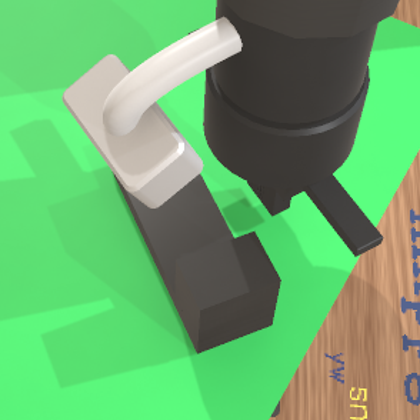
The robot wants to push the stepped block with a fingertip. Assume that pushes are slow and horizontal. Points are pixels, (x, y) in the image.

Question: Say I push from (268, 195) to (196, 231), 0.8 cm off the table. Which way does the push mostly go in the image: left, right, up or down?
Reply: left

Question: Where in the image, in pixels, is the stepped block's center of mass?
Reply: (202, 257)

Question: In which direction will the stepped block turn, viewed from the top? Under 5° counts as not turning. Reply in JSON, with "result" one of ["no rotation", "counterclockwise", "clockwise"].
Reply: {"result": "counterclockwise"}
